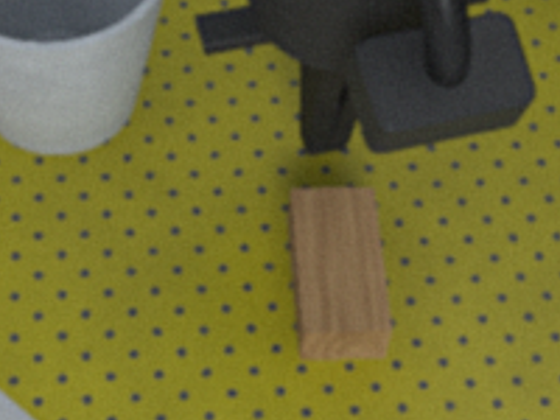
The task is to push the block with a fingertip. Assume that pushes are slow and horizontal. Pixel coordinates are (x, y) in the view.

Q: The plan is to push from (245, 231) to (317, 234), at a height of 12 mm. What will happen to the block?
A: It slides, and turns clockwise by about 25° (seen from above).
